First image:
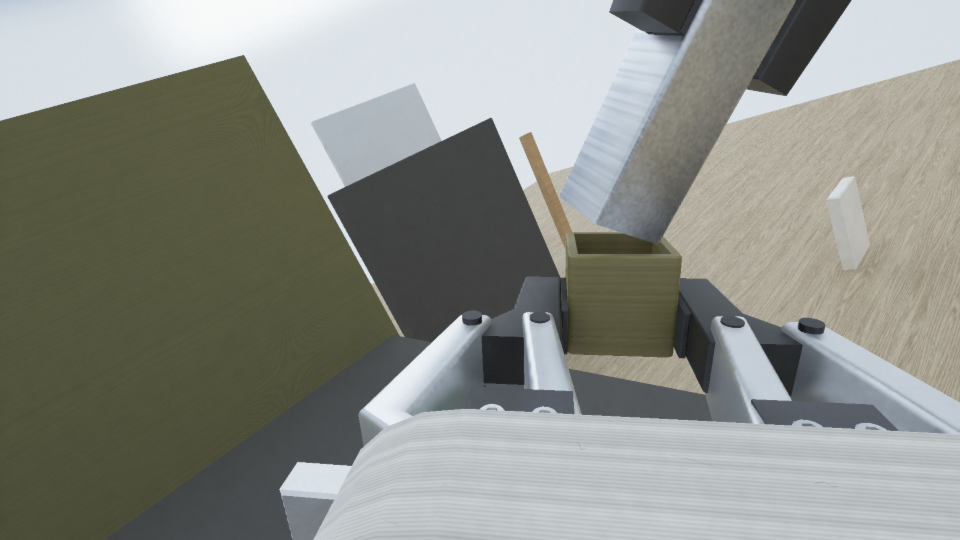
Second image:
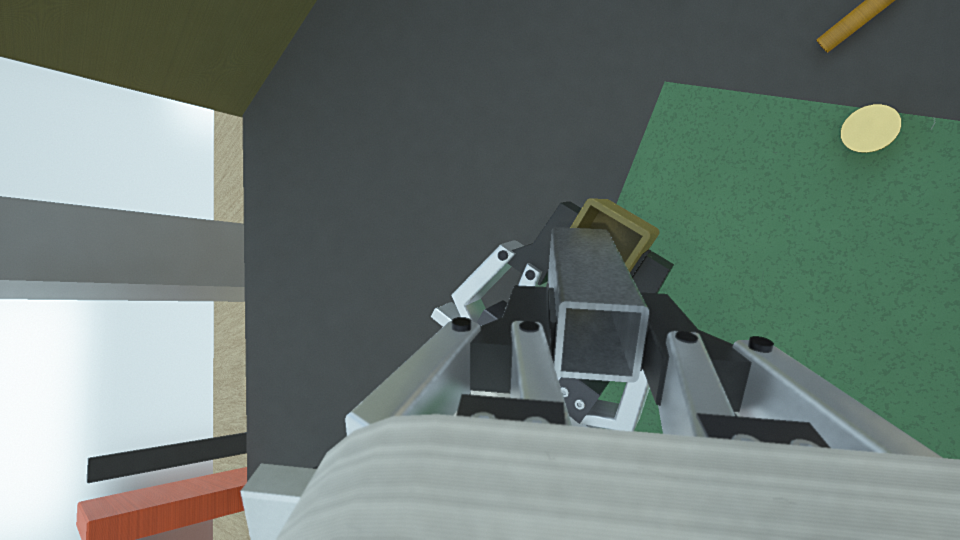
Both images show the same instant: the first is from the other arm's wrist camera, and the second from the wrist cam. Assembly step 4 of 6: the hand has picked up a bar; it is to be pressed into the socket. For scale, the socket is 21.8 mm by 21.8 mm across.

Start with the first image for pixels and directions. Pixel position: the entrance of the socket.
(618, 242)
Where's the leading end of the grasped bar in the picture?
(607, 219)
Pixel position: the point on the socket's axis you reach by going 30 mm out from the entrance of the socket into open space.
(624, 123)
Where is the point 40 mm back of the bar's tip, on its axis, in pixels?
(691, 54)
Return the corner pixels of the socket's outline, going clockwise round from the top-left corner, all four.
(573, 233), (653, 233), (671, 254), (577, 253)
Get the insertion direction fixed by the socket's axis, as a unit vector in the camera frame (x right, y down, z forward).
[0.04, 0.95, 0.30]
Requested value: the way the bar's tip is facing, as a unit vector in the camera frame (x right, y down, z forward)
[-0.37, 0.86, 0.34]
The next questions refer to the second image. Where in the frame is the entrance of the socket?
(600, 245)
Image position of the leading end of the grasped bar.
(577, 255)
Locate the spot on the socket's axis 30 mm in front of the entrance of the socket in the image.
(576, 252)
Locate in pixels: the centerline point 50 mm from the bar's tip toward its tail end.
(592, 315)
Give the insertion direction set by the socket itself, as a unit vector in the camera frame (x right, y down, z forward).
[0.46, -0.12, 0.88]
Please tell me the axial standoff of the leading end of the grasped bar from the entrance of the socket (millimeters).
7 mm
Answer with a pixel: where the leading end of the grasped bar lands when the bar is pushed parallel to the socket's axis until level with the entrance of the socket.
(583, 253)
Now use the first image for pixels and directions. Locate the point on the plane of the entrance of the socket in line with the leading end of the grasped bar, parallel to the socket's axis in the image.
(605, 248)
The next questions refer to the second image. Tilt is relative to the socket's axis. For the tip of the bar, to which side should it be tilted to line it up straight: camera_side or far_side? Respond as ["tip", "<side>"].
["tip", "camera_side"]
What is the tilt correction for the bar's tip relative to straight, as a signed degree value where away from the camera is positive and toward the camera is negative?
-16°
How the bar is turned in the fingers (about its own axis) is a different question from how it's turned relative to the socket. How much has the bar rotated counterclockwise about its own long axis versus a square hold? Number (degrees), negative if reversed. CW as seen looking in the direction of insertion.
0
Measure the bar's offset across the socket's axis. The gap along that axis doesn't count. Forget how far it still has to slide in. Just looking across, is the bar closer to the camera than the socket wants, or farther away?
farther away
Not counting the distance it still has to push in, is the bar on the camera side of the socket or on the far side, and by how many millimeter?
On the far side, 7 mm.
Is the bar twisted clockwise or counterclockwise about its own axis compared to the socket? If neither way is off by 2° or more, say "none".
counterclockwise
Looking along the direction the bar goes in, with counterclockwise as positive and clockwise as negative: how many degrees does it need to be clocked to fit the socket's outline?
-25°
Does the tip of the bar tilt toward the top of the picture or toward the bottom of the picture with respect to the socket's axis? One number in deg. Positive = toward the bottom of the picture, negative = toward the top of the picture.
-19
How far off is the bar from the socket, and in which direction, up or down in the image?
1 mm down
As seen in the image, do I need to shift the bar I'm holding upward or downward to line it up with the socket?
upward
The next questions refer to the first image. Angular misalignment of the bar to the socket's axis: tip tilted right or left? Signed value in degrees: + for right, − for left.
-24
